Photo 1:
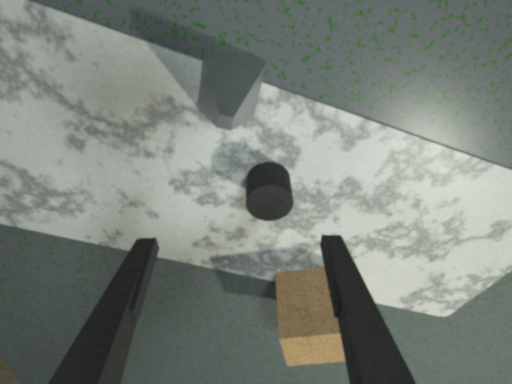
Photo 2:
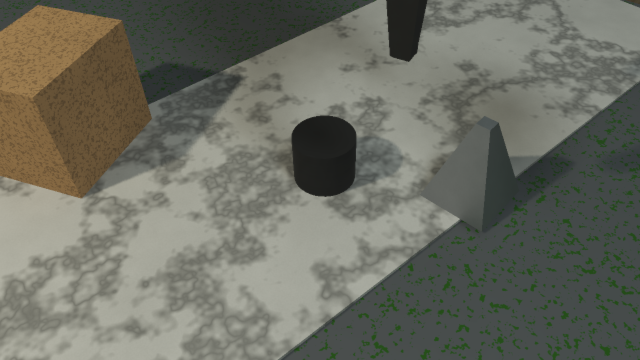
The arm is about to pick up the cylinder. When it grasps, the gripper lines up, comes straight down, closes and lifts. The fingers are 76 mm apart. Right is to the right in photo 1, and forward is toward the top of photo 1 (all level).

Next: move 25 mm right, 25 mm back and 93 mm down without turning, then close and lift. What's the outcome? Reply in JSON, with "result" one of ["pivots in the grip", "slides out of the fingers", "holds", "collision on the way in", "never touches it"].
{"result": "never touches it"}

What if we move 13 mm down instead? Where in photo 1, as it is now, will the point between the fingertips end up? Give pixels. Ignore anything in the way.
(240, 220)

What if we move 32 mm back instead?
(241, 281)

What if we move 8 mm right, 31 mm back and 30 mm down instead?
(256, 238)

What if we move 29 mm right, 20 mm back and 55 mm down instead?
(289, 196)
